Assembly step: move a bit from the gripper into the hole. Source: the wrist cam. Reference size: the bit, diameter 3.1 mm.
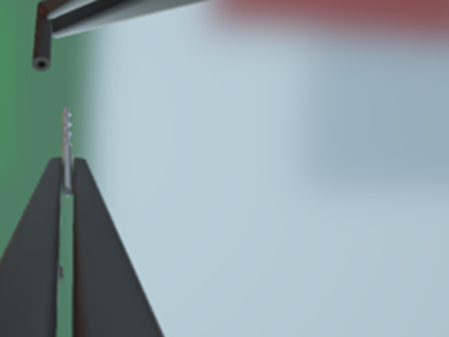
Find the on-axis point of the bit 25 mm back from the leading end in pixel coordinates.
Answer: (67, 141)

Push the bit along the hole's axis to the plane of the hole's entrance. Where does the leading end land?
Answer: (67, 66)

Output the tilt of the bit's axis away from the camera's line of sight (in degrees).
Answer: 24

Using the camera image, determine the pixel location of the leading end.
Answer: (66, 109)

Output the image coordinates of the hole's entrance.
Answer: (41, 64)

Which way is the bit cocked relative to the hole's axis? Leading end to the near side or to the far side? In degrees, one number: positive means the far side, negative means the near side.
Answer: 22

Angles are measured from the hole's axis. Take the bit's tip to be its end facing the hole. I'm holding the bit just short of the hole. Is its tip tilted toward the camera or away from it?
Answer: Away from the camera.

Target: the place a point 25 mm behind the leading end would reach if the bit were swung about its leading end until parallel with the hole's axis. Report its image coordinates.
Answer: (65, 163)

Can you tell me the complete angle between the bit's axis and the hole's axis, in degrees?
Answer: 22
